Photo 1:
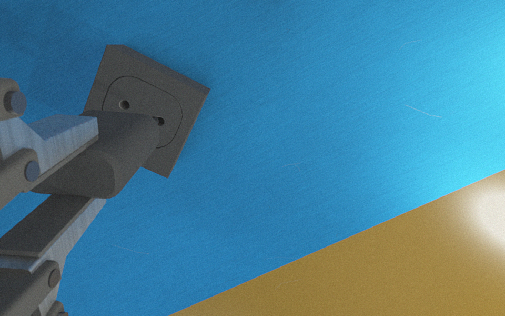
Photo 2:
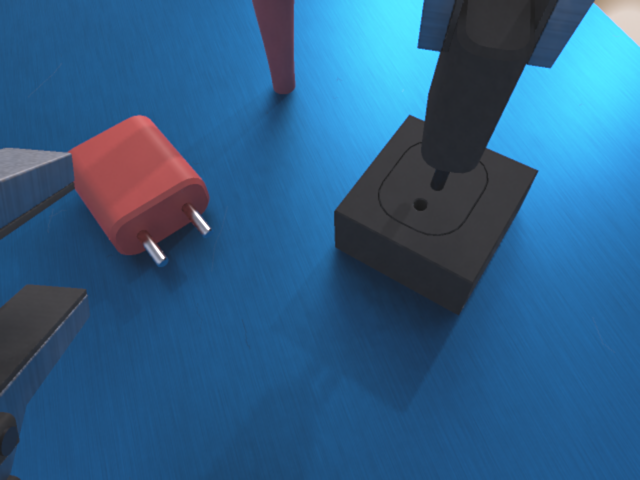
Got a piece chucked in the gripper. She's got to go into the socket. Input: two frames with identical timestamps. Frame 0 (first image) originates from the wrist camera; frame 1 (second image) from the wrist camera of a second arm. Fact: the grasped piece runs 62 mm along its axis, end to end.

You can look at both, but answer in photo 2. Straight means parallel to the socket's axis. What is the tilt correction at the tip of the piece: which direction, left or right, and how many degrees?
Right, 4°

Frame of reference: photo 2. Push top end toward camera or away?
away

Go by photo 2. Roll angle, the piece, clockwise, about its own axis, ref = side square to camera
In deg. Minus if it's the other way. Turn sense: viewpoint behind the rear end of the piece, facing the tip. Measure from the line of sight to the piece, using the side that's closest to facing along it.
-11

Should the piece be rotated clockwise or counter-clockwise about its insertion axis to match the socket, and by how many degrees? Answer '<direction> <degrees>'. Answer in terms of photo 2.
clockwise 23

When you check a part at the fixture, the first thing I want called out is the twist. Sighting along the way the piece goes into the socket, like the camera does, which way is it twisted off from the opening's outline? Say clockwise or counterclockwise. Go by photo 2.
counterclockwise
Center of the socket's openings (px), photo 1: [142, 113]
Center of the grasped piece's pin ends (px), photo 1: [134, 118]
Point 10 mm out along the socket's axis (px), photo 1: [136, 117]
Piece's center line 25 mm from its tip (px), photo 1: [113, 135]
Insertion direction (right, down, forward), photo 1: [-0.03, -0.34, 0.94]
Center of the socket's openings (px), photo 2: [433, 185]
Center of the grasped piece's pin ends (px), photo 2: [439, 162]
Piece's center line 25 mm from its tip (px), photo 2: [458, 110]
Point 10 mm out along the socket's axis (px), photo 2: [437, 167]
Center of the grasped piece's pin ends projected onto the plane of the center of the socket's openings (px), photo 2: [433, 185]
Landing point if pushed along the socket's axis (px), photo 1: [142, 113]
